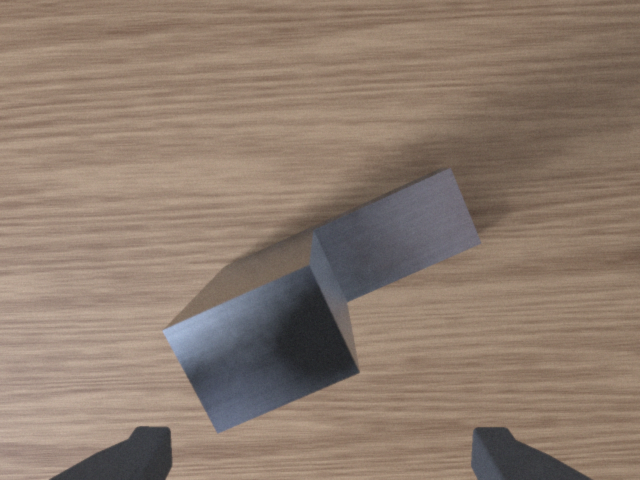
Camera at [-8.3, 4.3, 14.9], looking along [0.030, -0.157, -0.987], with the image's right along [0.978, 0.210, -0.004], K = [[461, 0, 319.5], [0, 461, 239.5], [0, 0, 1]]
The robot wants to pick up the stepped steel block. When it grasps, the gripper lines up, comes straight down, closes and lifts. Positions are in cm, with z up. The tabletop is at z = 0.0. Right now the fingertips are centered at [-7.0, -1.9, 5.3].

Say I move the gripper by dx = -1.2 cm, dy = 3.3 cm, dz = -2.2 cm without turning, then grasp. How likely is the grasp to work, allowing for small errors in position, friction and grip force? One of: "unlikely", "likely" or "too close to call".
likely
